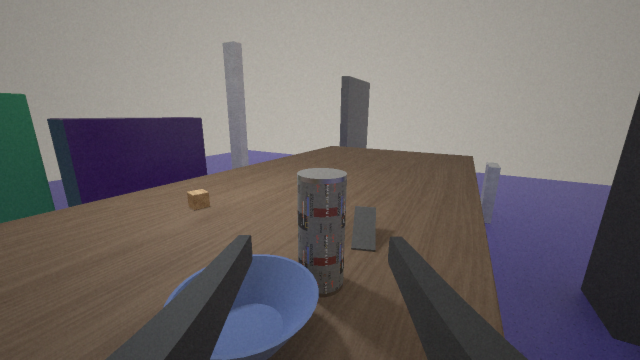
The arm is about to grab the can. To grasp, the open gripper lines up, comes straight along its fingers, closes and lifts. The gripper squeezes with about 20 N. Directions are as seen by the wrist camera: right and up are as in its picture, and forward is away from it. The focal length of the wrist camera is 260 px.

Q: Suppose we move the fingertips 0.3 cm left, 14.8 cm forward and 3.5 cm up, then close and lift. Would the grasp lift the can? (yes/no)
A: yes

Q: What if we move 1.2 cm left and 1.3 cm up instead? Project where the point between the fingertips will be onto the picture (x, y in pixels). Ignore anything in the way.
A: [296, 221]

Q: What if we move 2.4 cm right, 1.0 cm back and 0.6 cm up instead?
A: [371, 241]

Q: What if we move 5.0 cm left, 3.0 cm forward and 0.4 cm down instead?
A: [240, 242]

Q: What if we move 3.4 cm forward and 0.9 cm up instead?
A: [320, 219]

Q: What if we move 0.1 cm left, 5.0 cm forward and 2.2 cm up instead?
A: [318, 198]

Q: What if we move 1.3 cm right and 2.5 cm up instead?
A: [344, 198]

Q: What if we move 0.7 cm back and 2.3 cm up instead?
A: [320, 203]

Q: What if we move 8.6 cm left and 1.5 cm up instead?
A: [152, 219]
